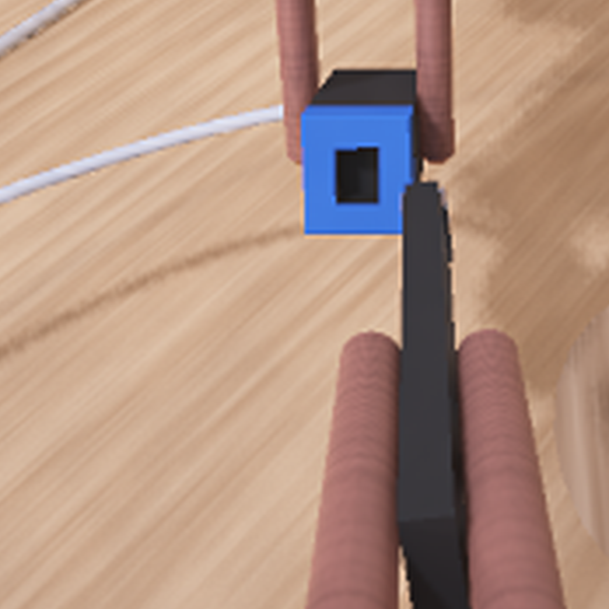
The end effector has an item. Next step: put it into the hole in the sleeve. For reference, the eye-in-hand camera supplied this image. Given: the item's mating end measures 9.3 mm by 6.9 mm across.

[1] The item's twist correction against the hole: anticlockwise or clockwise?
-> The twist correction is clockwise.
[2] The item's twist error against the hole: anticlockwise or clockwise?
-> The twist error is anticlockwise.
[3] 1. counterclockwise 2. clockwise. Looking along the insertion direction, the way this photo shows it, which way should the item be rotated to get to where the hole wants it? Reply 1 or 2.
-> 2
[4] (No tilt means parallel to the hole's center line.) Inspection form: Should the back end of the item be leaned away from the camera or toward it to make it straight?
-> The back end should be leaned 4° toward the camera.
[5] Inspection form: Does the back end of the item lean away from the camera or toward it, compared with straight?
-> The back end leans 4° away from the camera.
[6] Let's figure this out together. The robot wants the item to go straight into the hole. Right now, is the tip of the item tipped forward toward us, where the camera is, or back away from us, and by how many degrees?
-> Forward toward us, 4 degrees.
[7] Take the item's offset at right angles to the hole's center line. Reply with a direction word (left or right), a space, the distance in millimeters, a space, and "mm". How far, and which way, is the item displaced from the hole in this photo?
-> right 13 mm
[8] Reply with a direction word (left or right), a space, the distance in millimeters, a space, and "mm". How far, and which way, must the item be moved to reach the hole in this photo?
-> left 13 mm
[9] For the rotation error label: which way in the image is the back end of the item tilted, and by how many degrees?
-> Right, 4°
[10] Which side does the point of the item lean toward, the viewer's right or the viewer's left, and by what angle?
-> The viewer's left, 4°
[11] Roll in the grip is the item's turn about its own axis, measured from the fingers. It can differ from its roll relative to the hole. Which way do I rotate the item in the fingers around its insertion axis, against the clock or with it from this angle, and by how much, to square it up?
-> With the clock, 6°
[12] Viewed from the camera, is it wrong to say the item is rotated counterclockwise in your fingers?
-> No
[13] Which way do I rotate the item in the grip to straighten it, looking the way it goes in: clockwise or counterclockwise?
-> clockwise
